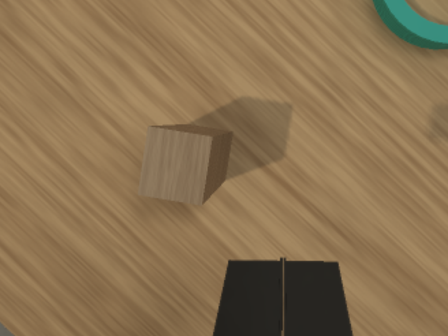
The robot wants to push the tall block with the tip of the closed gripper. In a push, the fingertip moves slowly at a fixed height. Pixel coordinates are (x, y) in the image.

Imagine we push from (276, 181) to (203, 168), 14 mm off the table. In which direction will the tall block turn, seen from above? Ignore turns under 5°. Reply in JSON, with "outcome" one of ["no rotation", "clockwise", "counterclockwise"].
{"outcome": "clockwise"}

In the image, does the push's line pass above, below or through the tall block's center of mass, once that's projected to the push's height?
Below it

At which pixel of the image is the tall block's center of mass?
(193, 157)
